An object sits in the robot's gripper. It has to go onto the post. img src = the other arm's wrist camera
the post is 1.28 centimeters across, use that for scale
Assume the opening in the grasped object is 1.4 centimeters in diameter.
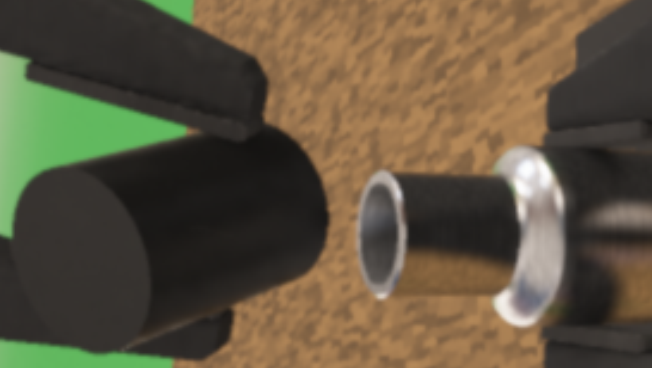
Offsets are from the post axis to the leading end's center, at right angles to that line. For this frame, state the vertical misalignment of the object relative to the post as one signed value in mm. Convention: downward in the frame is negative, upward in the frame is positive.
+3.0 mm
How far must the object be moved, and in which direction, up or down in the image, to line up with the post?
3.0 mm down
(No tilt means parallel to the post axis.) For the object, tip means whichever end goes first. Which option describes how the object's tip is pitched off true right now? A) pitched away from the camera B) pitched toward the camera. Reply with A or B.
A
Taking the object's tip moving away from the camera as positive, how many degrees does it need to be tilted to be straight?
-30°
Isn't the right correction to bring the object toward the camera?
Yes
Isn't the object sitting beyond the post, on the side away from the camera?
Yes
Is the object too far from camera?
Yes
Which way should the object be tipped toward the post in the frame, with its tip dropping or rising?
dropping
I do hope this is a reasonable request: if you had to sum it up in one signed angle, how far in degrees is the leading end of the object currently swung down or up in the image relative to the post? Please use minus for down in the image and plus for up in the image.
+14°
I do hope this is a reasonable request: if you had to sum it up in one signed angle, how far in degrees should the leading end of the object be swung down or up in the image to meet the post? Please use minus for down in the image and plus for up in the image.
-14°
